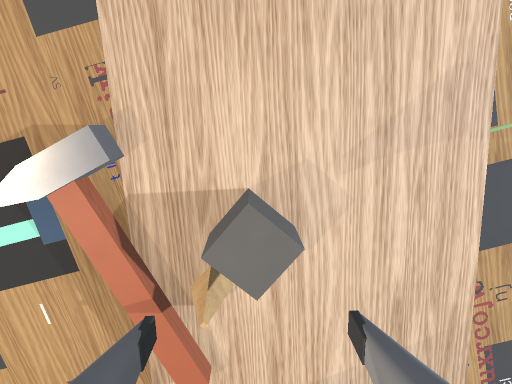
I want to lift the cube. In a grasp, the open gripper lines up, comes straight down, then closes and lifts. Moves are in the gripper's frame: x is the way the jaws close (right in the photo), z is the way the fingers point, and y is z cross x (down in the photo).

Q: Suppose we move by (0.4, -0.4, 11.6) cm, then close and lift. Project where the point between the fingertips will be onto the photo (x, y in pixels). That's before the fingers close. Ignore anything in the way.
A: (255, 236)

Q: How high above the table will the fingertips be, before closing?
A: 1.9 cm

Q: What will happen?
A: It's held firmly, and lifts cleanly.
